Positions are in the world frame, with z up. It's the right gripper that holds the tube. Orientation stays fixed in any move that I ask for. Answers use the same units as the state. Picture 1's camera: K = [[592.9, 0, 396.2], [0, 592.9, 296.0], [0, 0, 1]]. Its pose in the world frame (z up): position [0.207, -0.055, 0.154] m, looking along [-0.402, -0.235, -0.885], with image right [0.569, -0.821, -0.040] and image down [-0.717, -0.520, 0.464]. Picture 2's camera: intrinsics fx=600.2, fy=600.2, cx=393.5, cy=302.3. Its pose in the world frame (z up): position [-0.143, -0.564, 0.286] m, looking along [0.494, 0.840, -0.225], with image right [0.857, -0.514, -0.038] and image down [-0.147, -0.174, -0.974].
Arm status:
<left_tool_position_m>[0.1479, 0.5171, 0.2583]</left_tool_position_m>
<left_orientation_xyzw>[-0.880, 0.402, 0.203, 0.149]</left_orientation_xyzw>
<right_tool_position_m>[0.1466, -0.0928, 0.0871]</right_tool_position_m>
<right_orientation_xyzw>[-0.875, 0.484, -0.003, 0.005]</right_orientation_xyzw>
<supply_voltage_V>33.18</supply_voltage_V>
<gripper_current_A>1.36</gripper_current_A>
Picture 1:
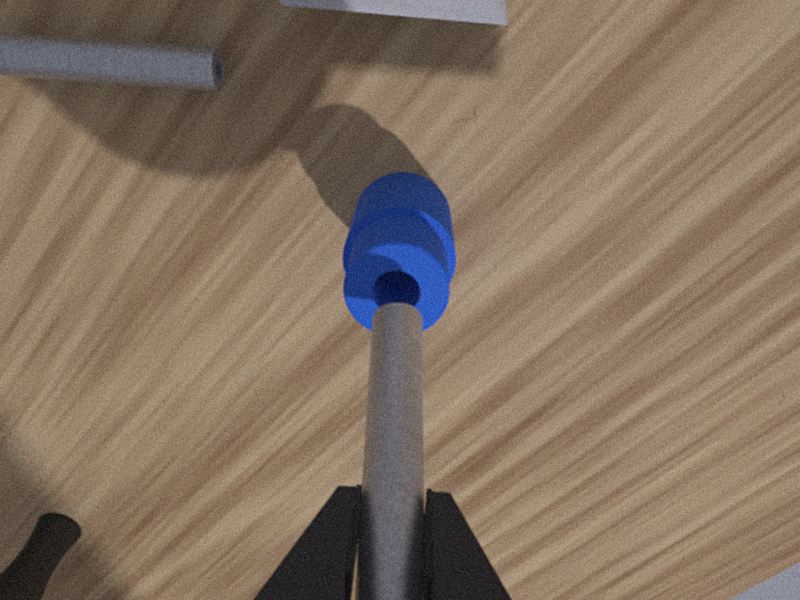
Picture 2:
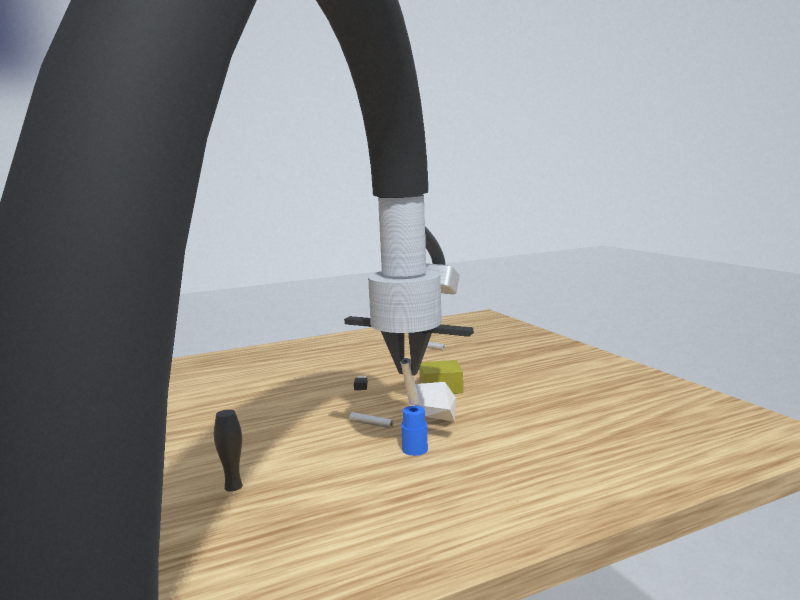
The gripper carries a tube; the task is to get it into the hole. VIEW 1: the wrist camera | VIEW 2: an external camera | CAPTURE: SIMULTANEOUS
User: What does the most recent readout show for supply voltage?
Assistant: 33.18 V
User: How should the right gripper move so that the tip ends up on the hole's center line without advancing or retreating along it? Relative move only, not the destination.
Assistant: [0.0005, 0.0011, 0.0000]
